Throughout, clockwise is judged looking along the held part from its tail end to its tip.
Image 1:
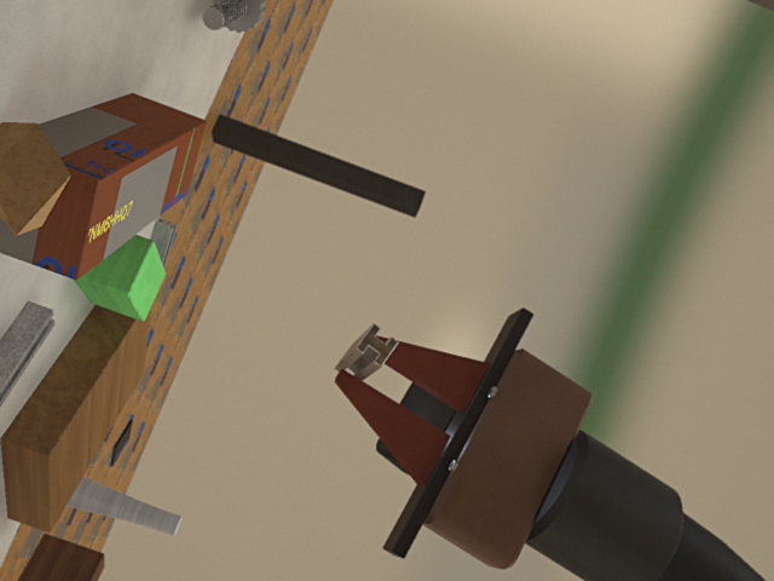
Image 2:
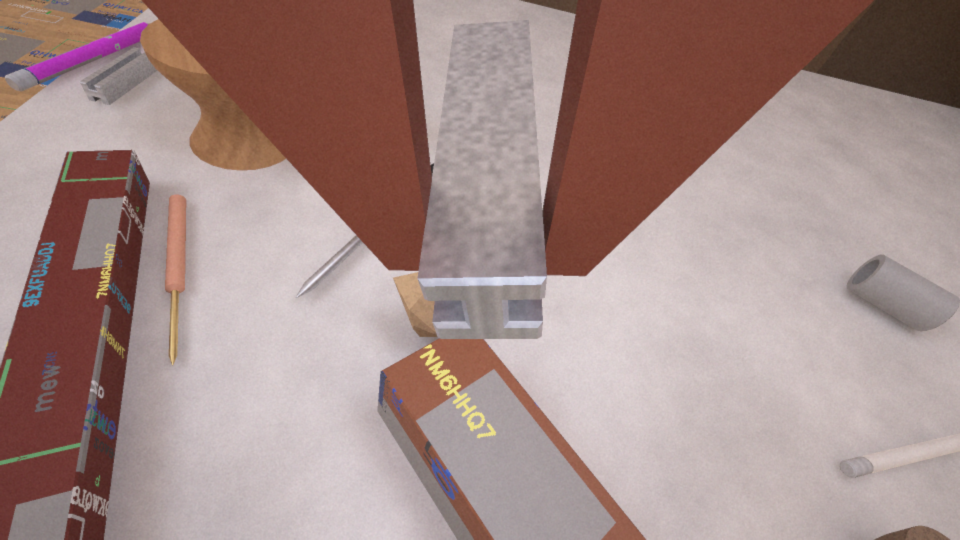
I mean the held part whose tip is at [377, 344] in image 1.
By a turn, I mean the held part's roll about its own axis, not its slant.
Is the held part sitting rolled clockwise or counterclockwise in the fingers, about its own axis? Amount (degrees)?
Counterclockwise, 5°
